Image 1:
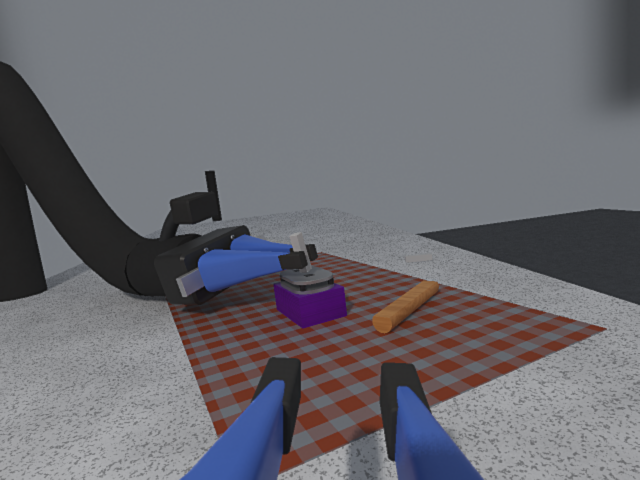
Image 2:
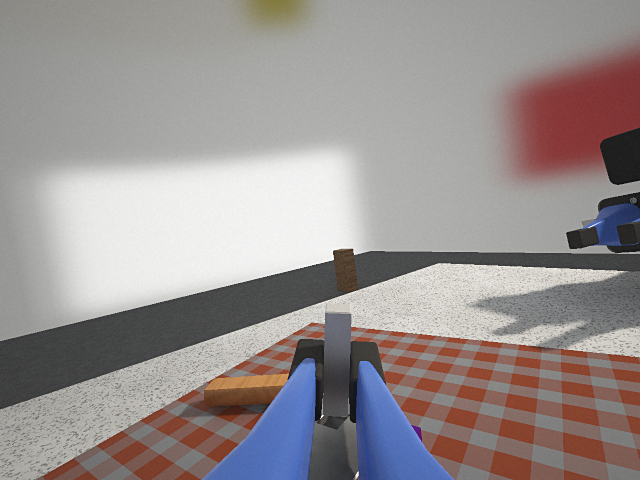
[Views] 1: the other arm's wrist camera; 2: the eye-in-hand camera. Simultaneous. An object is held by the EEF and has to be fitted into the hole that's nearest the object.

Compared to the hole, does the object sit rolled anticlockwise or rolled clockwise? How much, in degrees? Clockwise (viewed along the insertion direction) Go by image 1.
anticlockwise, 32°

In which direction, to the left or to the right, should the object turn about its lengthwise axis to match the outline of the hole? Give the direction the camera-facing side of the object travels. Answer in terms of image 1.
left

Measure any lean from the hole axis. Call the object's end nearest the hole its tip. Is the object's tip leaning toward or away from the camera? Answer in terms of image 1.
It's leaning away from the camera.

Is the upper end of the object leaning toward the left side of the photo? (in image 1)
Yes

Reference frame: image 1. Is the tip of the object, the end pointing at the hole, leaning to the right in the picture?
Yes

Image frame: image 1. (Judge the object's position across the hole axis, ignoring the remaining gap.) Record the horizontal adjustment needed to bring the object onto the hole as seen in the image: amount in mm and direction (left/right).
2.1 mm right

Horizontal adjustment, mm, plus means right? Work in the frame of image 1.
2.1 mm

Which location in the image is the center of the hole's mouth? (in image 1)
(309,275)

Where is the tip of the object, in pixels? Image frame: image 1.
(306,270)

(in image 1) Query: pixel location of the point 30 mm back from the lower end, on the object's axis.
(296,235)

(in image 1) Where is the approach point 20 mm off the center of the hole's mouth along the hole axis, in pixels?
(306,250)

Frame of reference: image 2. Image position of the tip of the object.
(335,408)

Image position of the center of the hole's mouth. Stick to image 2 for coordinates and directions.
(333,418)

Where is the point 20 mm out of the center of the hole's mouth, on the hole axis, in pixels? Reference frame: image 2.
(324,354)

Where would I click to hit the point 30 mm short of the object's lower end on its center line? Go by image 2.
(338,312)

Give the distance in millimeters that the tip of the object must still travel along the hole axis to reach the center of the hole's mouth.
3.9 mm

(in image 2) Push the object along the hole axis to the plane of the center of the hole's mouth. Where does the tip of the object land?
(337,421)

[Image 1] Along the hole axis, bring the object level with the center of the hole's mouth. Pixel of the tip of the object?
(306,275)

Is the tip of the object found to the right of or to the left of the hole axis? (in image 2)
right

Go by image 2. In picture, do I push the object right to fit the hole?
No

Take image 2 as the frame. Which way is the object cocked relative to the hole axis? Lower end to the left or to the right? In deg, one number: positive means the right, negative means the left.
-8

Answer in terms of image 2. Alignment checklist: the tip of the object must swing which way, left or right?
right
